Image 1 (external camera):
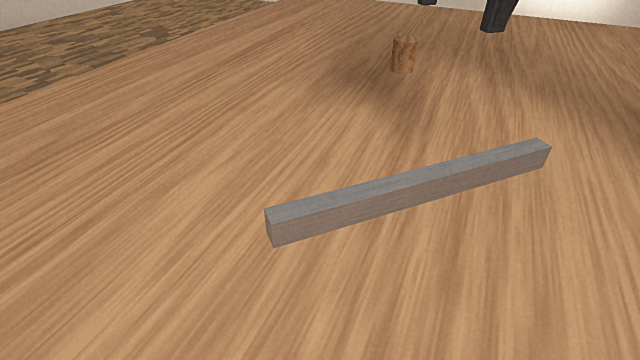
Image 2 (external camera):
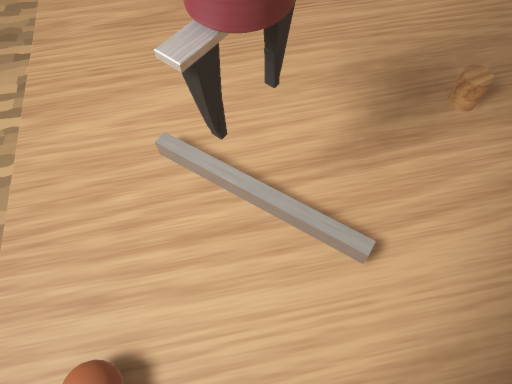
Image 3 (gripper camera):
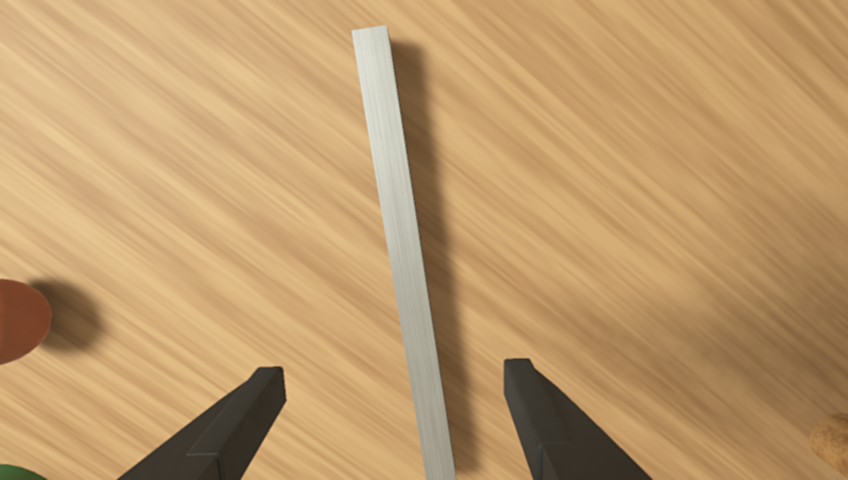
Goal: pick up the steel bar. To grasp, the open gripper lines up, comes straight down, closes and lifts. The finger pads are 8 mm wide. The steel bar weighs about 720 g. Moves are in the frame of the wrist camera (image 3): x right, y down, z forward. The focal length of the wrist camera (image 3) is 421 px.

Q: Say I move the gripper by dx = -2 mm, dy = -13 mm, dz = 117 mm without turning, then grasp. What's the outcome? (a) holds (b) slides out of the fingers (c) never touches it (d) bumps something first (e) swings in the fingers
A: a
